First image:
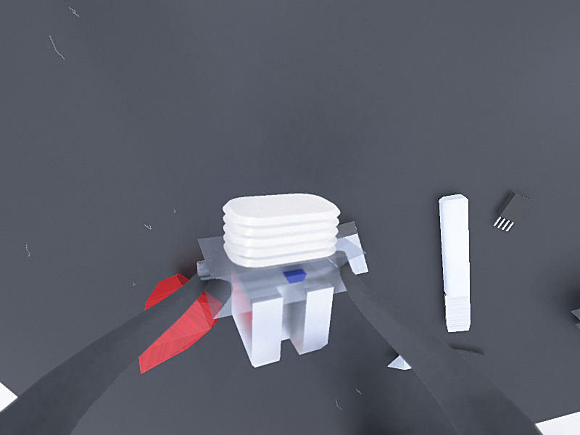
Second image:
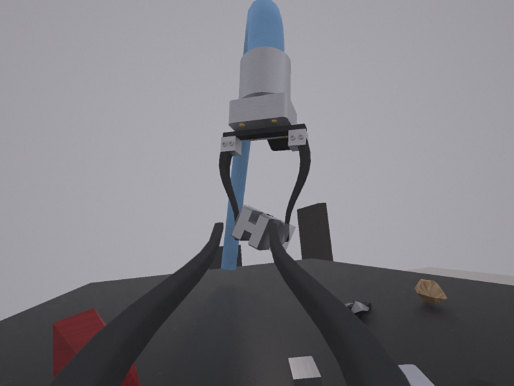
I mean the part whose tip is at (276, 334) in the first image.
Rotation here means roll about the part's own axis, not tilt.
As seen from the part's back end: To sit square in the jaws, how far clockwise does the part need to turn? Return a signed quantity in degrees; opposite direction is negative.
23.2
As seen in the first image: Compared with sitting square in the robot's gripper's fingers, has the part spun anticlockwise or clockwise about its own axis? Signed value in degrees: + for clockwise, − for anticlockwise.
-23.2
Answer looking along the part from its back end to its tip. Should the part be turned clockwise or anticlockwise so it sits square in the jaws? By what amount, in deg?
Clockwise, 23.2°
